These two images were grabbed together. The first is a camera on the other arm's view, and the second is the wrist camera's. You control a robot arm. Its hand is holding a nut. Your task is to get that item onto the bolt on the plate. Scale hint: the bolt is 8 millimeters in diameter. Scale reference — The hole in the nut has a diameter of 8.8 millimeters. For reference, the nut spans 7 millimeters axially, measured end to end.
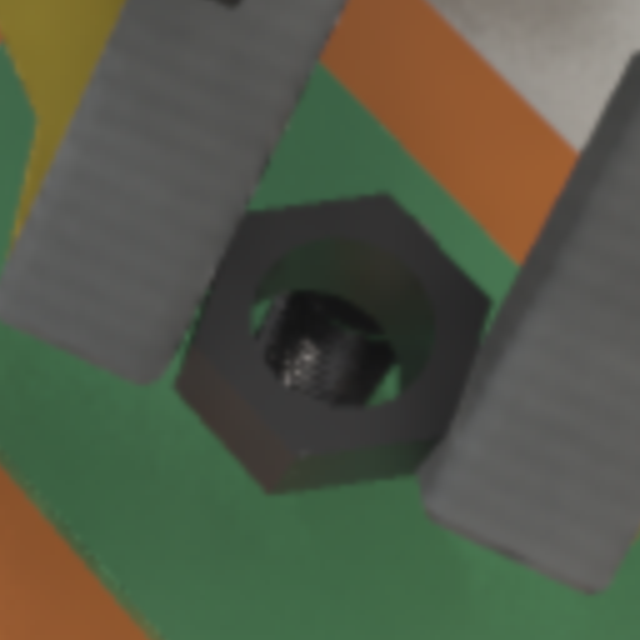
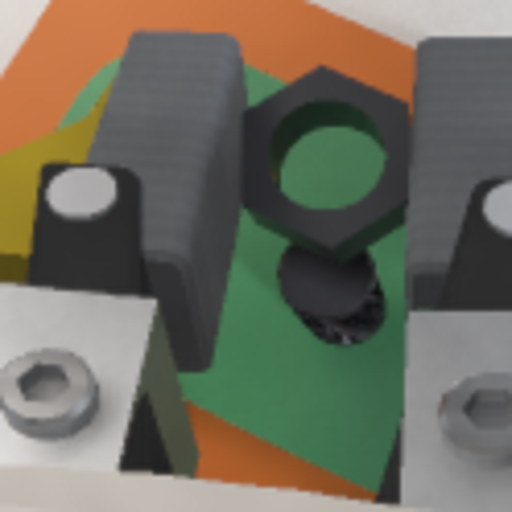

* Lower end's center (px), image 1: (312, 370)
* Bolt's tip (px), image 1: (374, 266)
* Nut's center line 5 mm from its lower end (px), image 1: (334, 335)
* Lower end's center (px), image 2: (335, 177)
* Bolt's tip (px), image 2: (325, 272)
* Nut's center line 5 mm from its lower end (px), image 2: (328, 160)
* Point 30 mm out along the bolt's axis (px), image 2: (271, 170)
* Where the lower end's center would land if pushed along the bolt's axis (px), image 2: (337, 183)
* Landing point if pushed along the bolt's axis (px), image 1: (304, 381)
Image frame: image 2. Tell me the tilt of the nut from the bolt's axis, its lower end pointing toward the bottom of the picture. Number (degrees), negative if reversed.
0
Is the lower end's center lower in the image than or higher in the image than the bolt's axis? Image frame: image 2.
Higher
